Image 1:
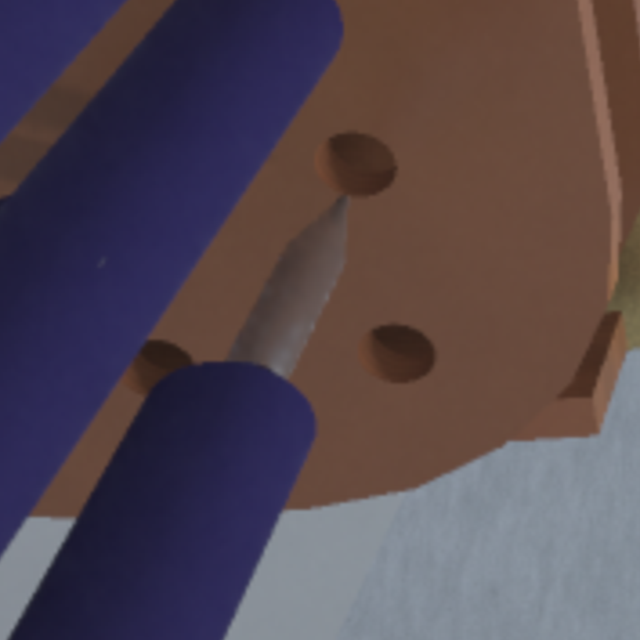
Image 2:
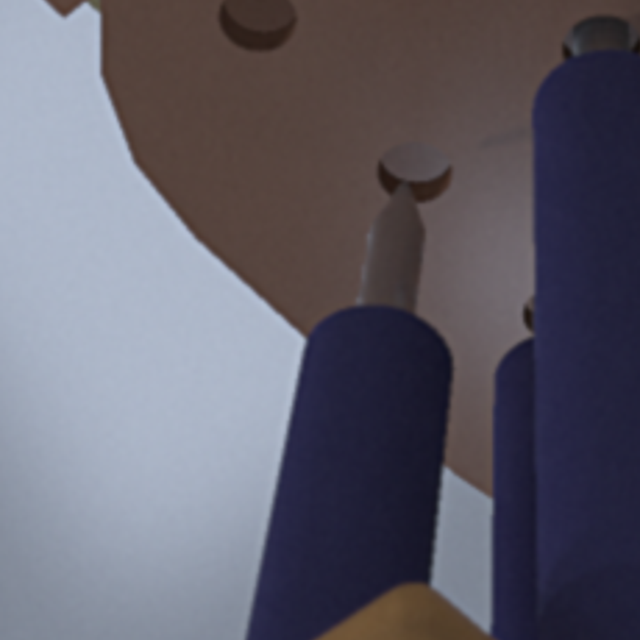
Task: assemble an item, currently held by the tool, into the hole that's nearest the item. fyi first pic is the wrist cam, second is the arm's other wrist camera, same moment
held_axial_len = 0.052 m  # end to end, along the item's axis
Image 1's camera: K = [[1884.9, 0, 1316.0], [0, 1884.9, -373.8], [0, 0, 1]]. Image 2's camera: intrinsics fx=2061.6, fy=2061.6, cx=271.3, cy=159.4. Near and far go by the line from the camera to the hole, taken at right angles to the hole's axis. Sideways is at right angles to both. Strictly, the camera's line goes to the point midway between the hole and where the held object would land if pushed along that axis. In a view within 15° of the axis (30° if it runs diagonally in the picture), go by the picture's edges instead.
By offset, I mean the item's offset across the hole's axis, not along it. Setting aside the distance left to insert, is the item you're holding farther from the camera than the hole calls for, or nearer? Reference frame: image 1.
Farther

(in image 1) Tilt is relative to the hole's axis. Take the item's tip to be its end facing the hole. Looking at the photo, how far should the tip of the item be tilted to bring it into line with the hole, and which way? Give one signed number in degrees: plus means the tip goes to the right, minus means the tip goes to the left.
2.5°
